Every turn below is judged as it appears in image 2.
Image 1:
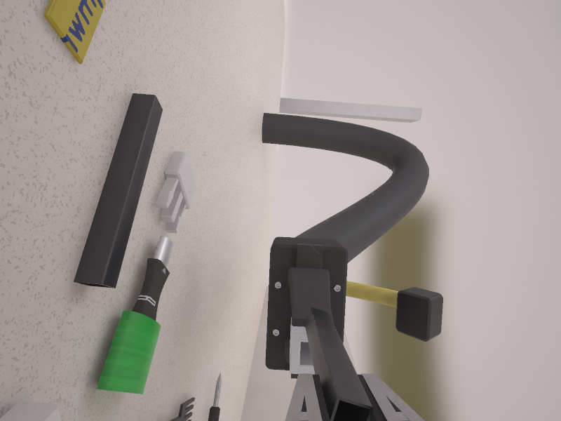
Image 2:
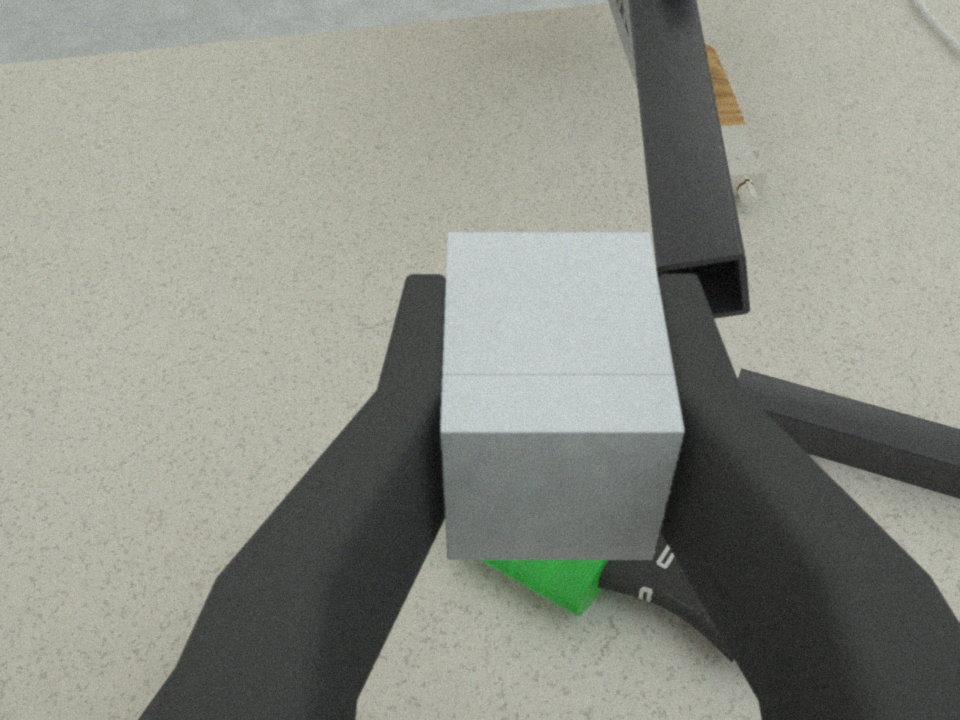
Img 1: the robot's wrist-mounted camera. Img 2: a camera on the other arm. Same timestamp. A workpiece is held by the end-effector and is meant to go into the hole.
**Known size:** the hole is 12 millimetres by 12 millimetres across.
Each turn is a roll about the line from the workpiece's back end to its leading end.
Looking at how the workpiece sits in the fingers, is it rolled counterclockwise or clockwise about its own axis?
Counterclockwise
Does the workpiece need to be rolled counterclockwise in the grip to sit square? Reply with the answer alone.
No
